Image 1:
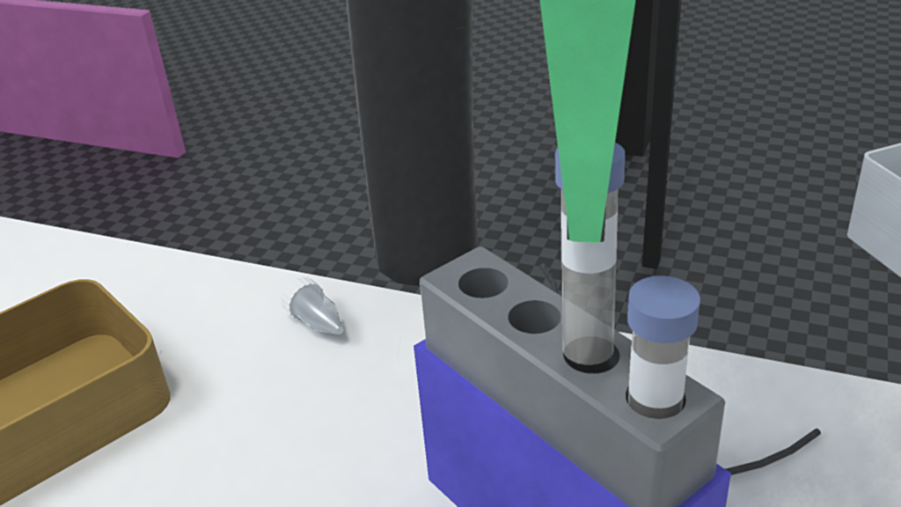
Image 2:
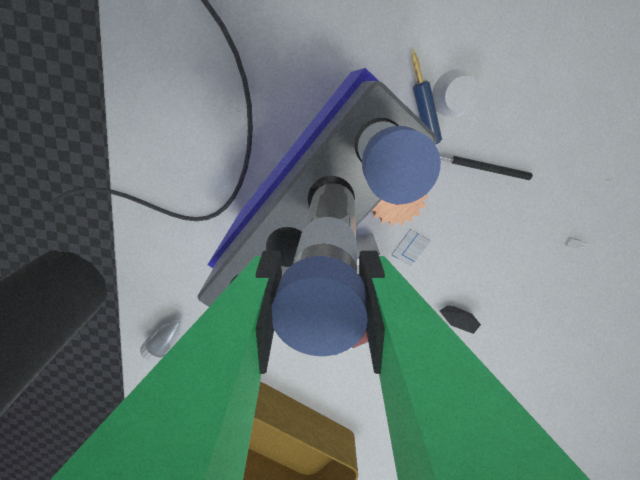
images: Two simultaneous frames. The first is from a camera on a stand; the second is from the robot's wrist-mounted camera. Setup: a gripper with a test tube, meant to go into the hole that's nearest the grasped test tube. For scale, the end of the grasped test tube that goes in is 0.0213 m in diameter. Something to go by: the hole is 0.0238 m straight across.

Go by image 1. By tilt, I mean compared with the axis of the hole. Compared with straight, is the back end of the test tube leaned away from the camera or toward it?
Away from the camera
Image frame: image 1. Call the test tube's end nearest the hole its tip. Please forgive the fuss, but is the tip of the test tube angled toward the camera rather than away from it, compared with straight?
Yes
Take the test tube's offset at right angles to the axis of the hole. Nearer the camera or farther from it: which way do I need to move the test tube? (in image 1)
Farther from it.
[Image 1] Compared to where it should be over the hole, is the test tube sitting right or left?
left
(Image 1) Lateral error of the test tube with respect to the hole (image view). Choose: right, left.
Left
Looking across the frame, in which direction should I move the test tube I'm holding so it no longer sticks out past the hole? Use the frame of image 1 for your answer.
To the right.
